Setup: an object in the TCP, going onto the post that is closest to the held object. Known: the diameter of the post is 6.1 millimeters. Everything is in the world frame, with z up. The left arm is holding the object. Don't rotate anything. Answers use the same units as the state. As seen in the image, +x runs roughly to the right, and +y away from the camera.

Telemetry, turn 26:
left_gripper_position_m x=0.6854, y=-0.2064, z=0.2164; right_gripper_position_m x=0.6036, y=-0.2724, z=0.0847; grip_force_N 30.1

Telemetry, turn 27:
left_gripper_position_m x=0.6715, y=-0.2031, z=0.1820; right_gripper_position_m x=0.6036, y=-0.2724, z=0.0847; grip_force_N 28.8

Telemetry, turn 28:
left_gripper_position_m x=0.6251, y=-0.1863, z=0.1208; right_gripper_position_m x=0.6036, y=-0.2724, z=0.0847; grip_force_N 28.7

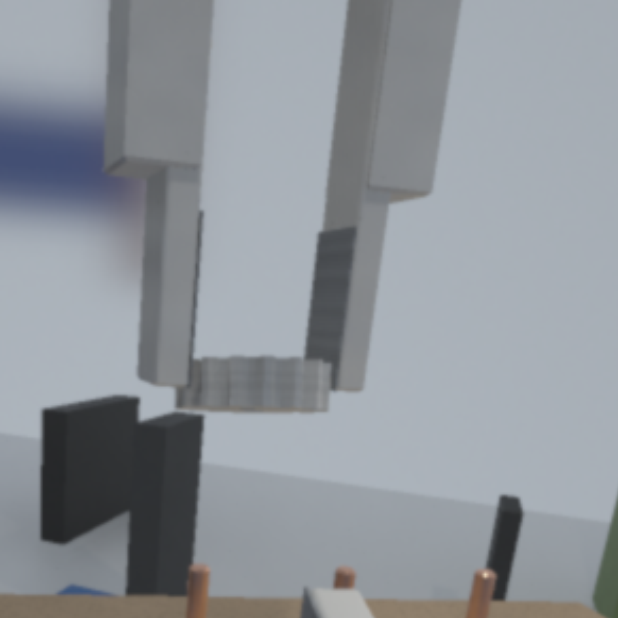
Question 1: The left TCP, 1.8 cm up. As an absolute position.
x=0.6251, y=-0.1863, z=0.1388
